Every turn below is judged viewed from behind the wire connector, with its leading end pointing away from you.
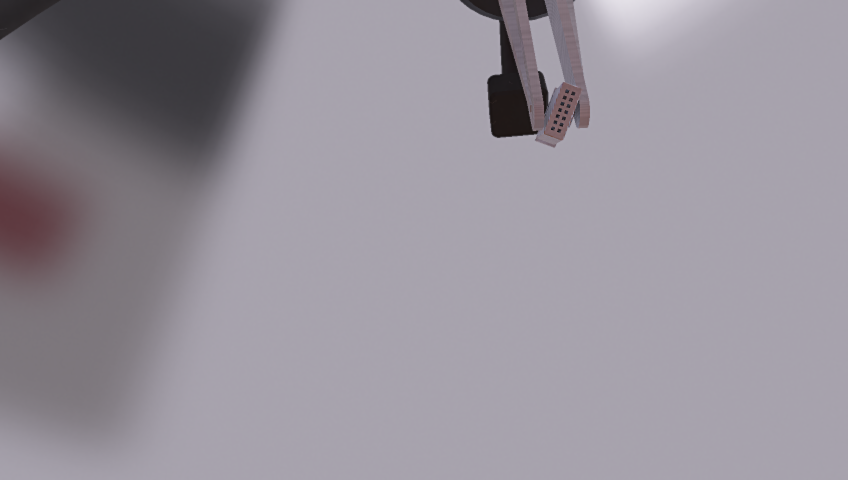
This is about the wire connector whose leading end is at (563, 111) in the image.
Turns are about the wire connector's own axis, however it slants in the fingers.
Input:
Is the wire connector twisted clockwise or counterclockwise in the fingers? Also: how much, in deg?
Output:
counterclockwise, 23 deg

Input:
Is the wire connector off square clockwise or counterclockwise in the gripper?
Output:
counterclockwise
